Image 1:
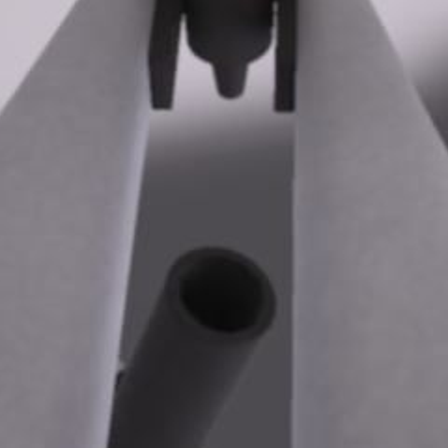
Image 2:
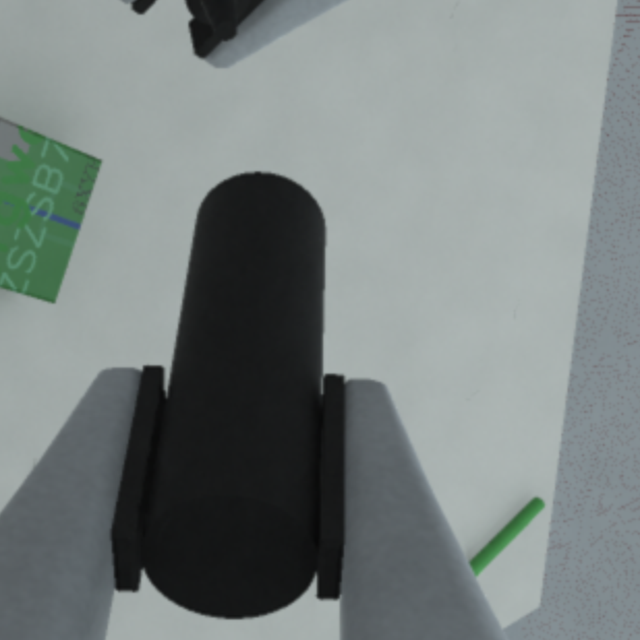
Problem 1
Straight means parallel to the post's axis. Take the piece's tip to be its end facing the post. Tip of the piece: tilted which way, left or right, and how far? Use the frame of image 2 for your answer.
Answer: 9° to the right

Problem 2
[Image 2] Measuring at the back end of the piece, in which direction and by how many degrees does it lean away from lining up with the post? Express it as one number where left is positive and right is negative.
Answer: +9°

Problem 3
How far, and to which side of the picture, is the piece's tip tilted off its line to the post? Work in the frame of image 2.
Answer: 9° to the right

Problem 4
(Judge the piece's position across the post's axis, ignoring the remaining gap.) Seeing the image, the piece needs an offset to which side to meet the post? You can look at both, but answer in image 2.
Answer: The right

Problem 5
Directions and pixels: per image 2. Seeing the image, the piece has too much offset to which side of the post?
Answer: The left

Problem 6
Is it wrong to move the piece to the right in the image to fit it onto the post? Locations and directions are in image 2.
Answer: No

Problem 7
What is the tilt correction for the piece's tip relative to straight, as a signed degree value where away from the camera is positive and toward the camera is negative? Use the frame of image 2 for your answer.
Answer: -14°

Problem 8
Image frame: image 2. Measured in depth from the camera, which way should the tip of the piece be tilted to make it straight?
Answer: Toward the camera

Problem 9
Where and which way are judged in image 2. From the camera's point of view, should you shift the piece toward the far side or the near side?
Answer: The far side

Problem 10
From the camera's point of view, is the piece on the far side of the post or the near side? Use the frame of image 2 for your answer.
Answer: The near side

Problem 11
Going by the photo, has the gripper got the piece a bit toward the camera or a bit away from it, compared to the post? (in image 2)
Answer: A bit toward the camera, 0.7 mm.
